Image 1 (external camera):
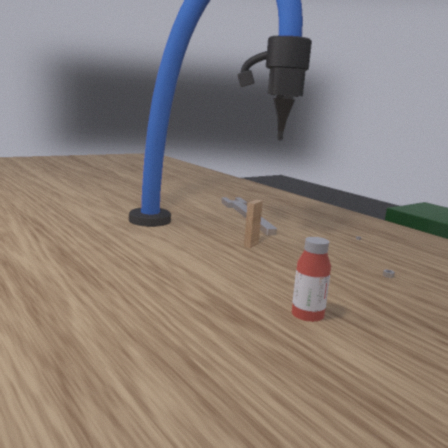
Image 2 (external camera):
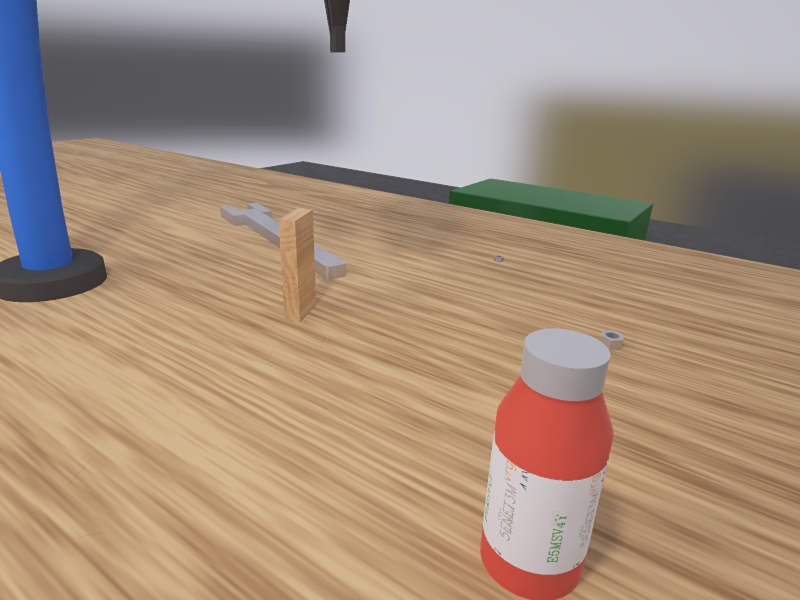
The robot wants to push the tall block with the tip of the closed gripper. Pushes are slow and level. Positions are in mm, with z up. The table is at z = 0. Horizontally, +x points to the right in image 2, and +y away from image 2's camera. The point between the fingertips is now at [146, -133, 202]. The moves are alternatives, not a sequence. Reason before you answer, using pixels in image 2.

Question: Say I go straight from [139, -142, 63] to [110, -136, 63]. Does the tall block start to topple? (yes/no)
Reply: Center of mass: [298, 265]
Path: [330, 244] to [294, 241]
The push is 63 mm up, and the edge of the base is 7 mm past the center of mass.
Tipping takes table friction over about 0.1, and most tables have more.
Answer: yes

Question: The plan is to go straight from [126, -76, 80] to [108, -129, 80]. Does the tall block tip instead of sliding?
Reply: Center of mass: [298, 265]
Path: [324, 203] to [293, 218]
The push is 80 mm up, and the edge of the base is 18 mm past the center of mass.
Tipping takes table friction over about 0.2, and most tables have more.
Answer: Yes.

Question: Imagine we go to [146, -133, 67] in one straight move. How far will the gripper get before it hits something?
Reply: Path of the gripper's tip: [337, 52] to [340, 237]
Height above the table: 202 mm to 67 mm
Nothing is in the way.
Answer: All the way

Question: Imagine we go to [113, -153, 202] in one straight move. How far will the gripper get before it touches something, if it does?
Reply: Path of the gripper's tip: [337, 52] to [285, 50]
Height above the table: 202 mm to 202 mm
Nothing is in the way.
Answer: All the way
